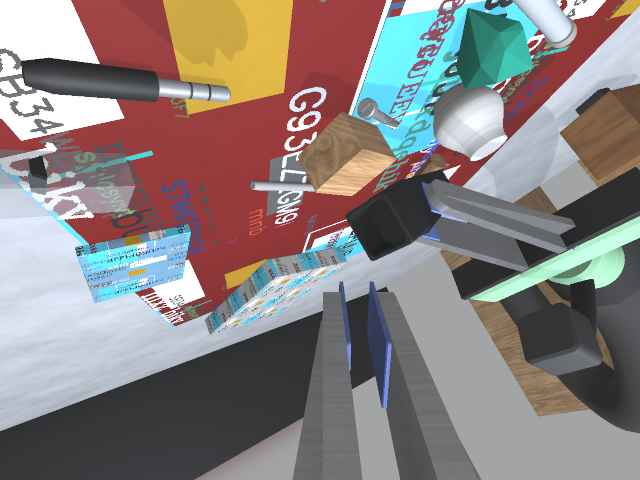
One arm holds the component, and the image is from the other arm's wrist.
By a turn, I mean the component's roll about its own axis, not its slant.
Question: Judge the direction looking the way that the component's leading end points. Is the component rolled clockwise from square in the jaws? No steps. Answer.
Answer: no
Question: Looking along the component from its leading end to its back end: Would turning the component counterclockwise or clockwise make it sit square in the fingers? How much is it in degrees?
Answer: counterclockwise, 9 deg
